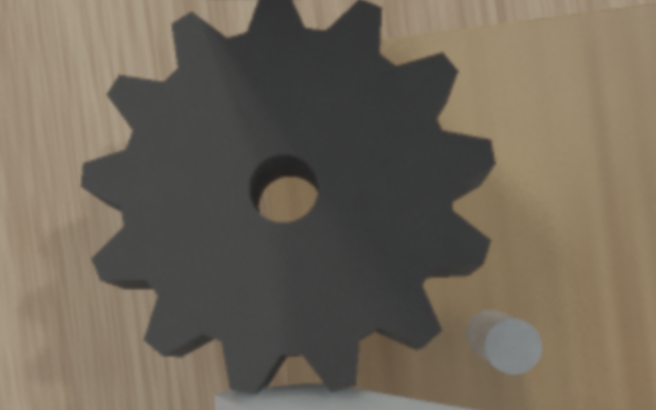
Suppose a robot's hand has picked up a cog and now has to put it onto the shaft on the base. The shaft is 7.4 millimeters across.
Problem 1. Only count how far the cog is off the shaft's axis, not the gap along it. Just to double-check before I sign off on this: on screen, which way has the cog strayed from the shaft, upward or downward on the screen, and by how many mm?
Upward, 19 mm
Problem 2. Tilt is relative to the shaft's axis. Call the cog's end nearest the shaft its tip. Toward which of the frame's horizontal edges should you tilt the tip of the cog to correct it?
Toward the top edge
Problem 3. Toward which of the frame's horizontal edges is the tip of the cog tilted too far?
Toward the bottom edge
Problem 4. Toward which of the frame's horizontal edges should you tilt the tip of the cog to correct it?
Toward the top edge
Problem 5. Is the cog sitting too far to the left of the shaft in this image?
Yes
